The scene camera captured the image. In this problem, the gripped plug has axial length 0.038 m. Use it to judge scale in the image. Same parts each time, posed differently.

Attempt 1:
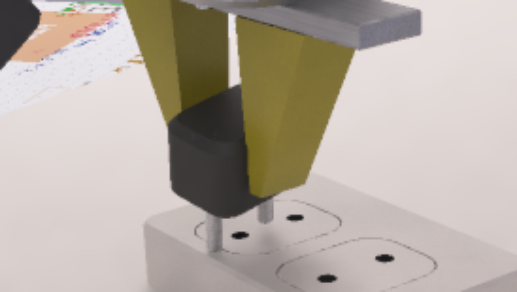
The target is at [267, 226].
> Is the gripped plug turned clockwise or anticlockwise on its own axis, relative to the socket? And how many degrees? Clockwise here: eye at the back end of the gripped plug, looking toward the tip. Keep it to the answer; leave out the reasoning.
8° anticlockwise
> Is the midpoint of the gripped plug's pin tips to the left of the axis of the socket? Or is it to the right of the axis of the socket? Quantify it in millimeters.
7.6 mm left
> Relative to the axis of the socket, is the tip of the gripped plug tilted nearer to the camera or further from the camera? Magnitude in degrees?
12° further
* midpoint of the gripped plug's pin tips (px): [240, 234]

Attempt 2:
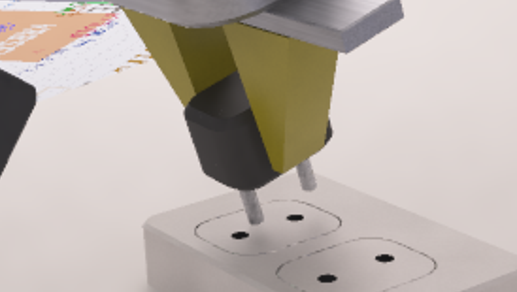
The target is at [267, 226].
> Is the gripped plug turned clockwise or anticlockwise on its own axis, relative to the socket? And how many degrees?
2° clockwise
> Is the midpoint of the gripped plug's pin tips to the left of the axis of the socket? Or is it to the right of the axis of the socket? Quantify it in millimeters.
4.7 mm right
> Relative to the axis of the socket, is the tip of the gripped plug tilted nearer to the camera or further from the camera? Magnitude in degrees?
11° further
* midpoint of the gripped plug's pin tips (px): [283, 204]

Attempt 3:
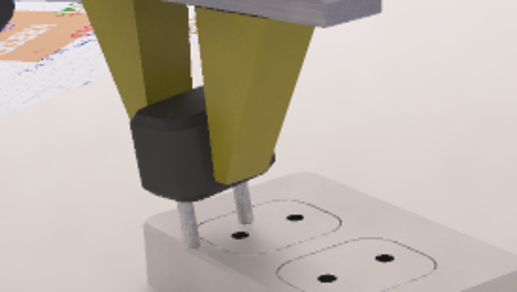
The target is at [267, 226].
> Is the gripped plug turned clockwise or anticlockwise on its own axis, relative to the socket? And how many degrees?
4° anticlockwise
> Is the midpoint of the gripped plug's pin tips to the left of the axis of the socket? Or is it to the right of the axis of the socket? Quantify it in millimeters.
13.2 mm left
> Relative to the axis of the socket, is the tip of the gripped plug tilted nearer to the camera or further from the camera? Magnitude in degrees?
2° nearer
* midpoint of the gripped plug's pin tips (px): [220, 234]

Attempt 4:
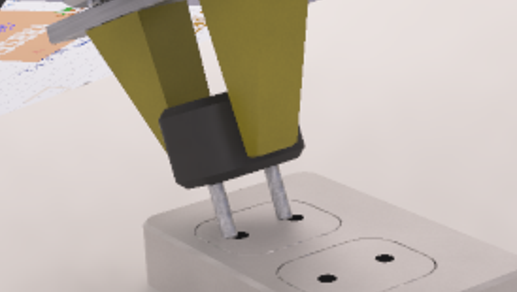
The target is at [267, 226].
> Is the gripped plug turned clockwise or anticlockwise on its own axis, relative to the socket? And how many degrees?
1° anticlockwise
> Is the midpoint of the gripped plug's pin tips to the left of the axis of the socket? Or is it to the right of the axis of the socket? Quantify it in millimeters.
2.7 mm left
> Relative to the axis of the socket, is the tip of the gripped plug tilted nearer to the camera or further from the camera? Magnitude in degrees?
17° nearer
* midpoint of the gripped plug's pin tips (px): [258, 228]

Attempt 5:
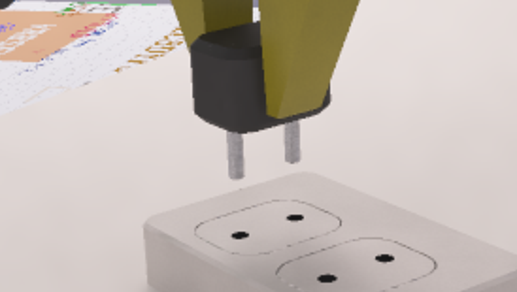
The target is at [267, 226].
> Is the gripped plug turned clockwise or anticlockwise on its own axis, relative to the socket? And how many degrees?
0°
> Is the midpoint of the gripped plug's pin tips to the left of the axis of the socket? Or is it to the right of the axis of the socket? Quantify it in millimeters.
0.0 mm
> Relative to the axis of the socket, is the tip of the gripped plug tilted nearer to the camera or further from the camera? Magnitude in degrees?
0°
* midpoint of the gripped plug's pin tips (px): [265, 169]

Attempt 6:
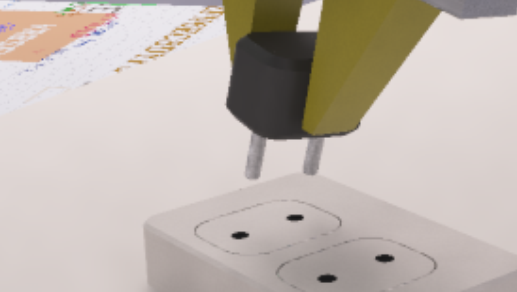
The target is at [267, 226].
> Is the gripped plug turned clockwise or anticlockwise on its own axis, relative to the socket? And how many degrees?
6° clockwise
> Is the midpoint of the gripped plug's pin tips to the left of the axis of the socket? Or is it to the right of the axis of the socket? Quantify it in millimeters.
4.2 mm right
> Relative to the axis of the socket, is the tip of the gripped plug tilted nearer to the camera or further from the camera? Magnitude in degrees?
3° further
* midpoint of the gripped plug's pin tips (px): [281, 175]

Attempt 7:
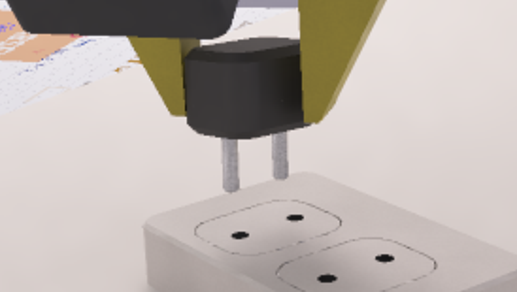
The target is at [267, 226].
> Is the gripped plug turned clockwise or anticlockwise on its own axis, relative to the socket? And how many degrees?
9° anticlockwise
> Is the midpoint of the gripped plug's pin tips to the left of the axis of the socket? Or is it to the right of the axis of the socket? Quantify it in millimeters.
2.6 mm left
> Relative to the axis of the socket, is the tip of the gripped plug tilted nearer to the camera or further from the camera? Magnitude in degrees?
8° nearer
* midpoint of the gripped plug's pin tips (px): [256, 184]
